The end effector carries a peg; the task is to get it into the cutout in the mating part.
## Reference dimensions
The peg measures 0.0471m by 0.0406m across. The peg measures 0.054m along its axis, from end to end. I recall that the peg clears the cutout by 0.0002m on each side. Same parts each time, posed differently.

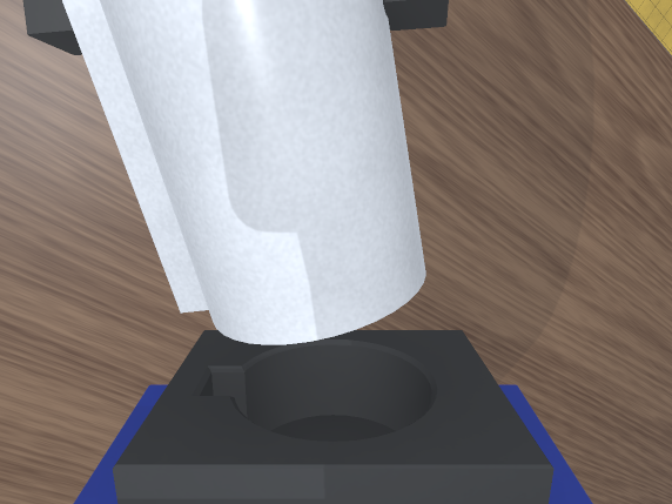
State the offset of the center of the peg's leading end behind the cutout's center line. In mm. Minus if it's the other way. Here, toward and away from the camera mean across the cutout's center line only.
-4
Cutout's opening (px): (333, 380)
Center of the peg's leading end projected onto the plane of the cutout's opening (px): (318, 390)
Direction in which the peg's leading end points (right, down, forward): [0.21, 0.90, 0.39]

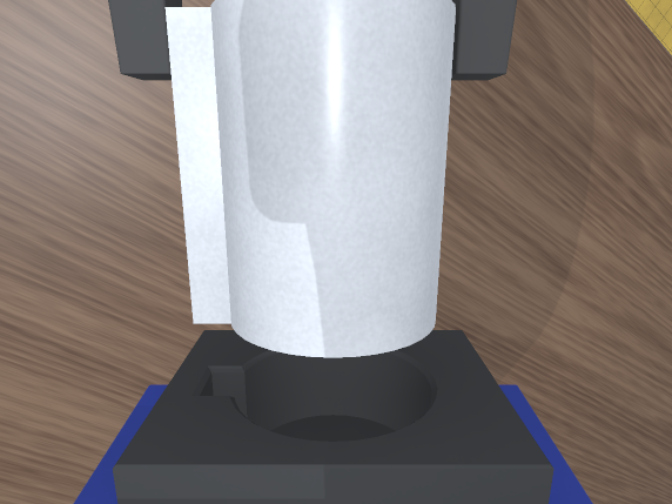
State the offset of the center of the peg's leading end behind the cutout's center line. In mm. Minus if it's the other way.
0
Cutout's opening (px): (333, 380)
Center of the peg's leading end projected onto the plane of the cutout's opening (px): (333, 380)
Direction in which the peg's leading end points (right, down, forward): [0.00, 0.96, 0.29]

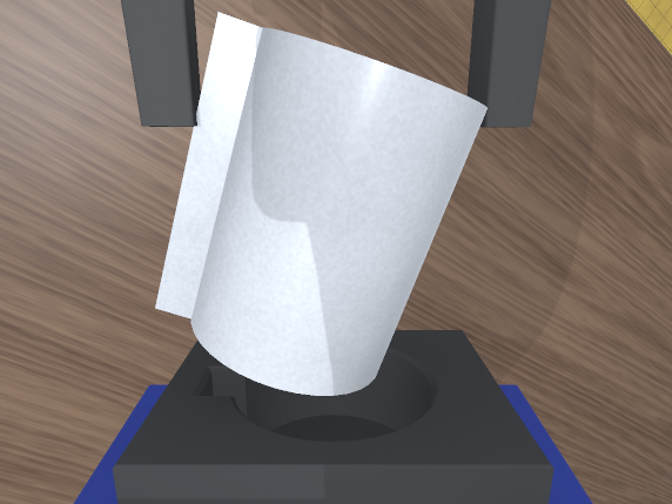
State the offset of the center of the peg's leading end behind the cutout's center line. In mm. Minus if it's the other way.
4
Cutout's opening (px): (333, 380)
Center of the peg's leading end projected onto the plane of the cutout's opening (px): (289, 372)
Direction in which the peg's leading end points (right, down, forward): [-0.31, 0.89, 0.34]

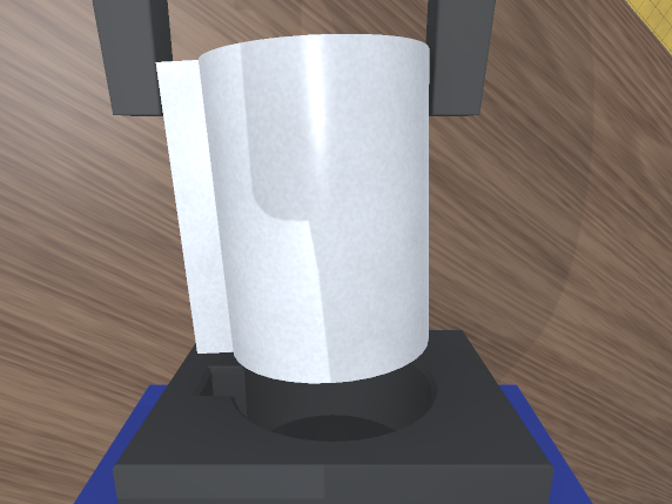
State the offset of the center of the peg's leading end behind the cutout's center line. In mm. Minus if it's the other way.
3
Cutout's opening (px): (333, 380)
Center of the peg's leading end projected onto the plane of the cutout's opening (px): (330, 374)
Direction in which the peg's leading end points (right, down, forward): [0.05, 0.96, 0.28]

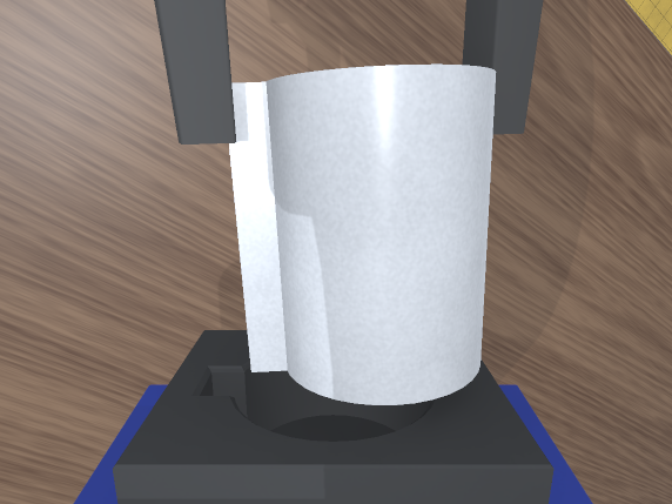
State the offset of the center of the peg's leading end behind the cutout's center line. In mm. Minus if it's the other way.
3
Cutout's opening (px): (333, 380)
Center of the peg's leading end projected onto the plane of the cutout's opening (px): (380, 375)
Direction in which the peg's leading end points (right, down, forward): [0.04, 0.96, 0.29]

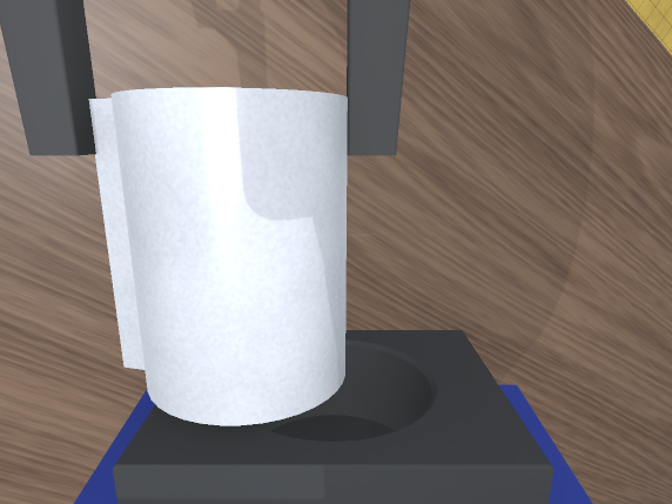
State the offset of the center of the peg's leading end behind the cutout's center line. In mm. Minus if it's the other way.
2
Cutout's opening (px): (333, 380)
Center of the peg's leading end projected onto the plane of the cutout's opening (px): (249, 378)
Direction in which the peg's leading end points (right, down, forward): [0.00, 0.96, 0.29]

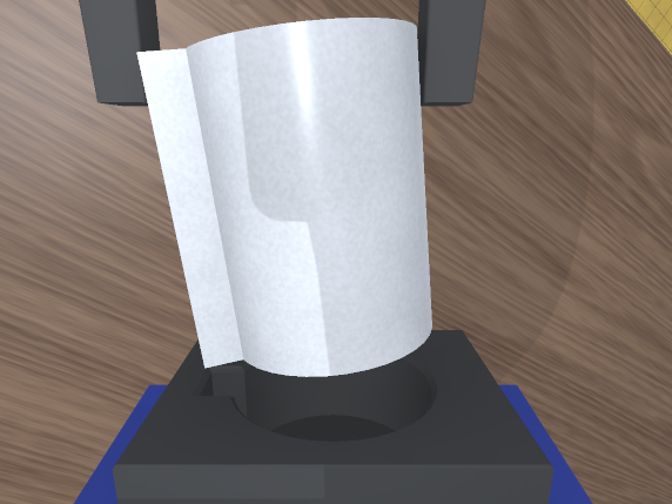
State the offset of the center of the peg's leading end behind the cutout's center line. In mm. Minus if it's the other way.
3
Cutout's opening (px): (333, 380)
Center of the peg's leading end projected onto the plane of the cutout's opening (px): (333, 374)
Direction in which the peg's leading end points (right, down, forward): [0.11, 0.94, 0.31]

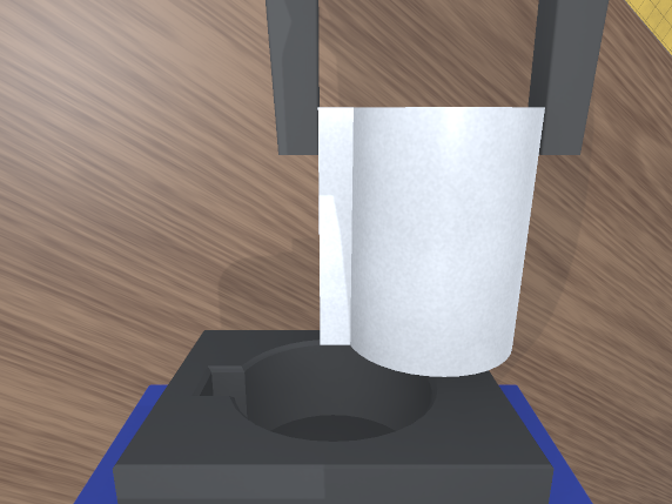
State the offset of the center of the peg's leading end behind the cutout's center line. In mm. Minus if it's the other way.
24
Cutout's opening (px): (333, 380)
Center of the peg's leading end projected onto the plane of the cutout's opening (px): (426, 339)
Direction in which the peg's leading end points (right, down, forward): [0.00, 0.94, 0.33]
